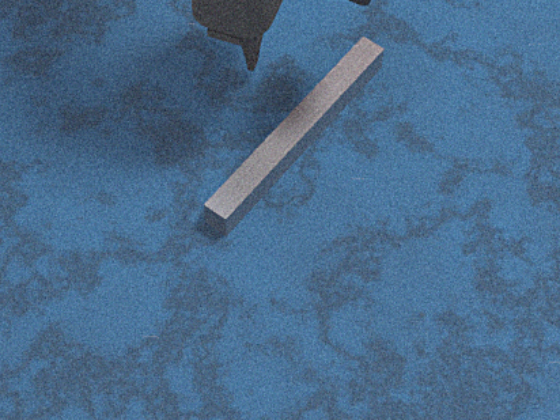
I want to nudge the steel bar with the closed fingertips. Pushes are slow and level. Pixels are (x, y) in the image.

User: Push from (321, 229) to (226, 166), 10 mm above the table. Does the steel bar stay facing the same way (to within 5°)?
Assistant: No
